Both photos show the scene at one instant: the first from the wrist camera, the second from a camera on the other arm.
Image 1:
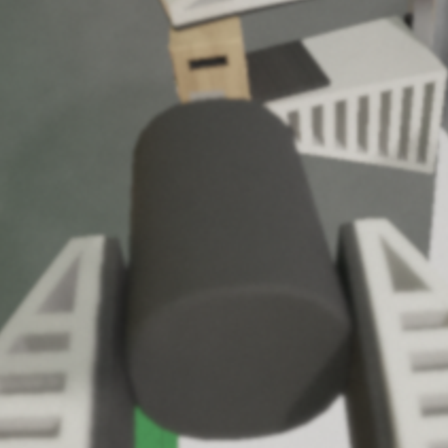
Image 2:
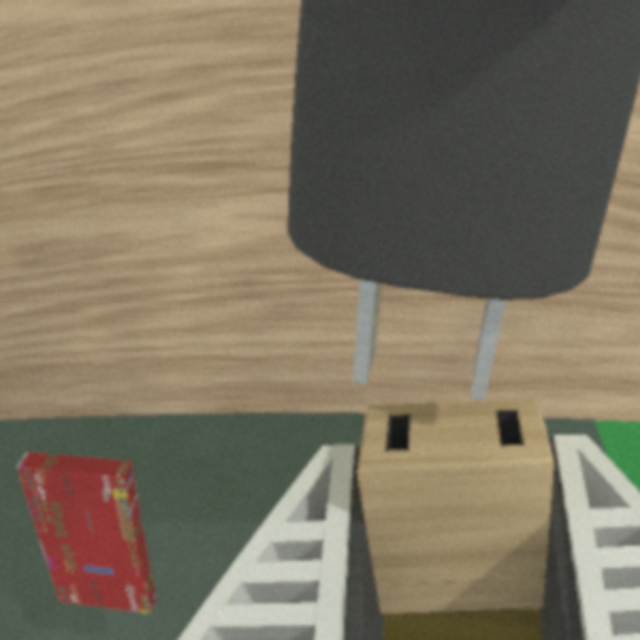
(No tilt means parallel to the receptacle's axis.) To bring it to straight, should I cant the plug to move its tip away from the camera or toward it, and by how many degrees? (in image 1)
Tip toward the camera, 11°
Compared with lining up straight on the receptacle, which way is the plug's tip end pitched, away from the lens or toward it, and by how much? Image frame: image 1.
Away from the lens, 11°
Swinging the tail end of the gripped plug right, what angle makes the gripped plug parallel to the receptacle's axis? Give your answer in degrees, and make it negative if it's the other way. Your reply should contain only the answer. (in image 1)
-2
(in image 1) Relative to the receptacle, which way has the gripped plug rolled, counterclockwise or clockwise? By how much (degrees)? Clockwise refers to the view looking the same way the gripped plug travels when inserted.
clockwise, 4 degrees
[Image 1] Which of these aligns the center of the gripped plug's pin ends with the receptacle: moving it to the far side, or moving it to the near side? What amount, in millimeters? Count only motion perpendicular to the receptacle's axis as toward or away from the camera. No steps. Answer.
near side, 3 mm
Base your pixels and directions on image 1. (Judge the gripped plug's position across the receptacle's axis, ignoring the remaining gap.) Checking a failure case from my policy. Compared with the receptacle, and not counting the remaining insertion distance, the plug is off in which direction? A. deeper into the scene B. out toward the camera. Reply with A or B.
A
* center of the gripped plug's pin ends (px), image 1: (209, 123)
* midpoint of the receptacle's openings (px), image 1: (212, 89)
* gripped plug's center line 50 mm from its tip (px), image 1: (233, 311)
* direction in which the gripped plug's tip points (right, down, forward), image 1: [-0.06, -0.72, 0.69]
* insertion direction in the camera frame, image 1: [-0.03, -0.84, 0.55]
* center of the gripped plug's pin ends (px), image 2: (421, 378)
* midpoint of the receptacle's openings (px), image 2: (453, 429)
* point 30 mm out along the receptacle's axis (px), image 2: (441, 165)
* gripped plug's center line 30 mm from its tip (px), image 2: (461, 107)
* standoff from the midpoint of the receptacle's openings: 6 mm
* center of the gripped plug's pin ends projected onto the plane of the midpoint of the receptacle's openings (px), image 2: (424, 424)
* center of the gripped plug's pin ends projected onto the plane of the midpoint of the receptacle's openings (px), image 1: (208, 103)
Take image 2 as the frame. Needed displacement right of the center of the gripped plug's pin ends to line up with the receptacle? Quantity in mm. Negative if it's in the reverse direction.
3
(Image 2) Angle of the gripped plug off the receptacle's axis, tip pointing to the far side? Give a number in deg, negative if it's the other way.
4
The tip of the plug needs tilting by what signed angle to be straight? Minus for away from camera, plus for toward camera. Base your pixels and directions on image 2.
+4°
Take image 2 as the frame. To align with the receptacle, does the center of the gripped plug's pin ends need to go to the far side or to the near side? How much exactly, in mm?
near side, 1 mm
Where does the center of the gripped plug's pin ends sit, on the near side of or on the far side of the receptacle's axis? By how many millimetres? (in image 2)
far side, 1 mm
